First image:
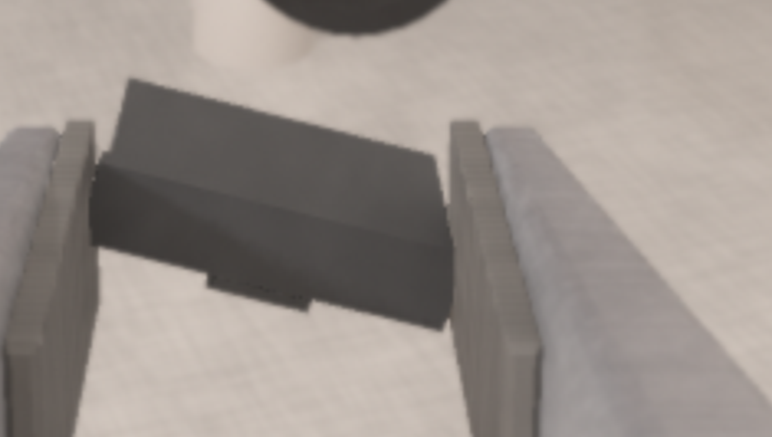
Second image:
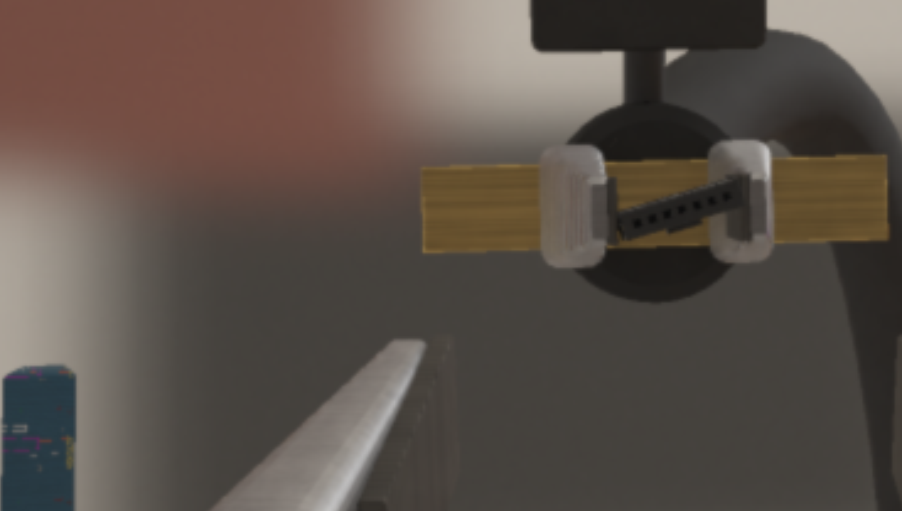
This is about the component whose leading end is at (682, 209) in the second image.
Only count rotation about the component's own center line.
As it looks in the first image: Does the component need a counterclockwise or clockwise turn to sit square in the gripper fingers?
counterclockwise
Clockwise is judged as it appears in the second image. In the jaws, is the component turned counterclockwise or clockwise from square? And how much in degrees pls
15 degrees counterclockwise
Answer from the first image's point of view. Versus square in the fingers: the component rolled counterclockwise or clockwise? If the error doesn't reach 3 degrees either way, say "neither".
clockwise
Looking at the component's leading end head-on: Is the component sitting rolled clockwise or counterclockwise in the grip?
counterclockwise
